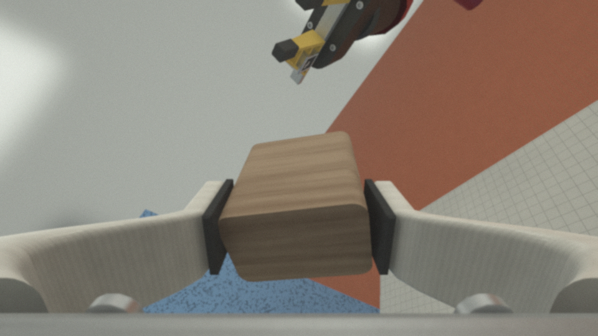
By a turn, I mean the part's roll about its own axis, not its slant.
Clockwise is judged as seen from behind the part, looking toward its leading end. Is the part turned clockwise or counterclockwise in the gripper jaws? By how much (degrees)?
11° counterclockwise

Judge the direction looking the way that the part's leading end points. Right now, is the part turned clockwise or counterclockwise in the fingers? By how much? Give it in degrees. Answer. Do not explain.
11° counterclockwise
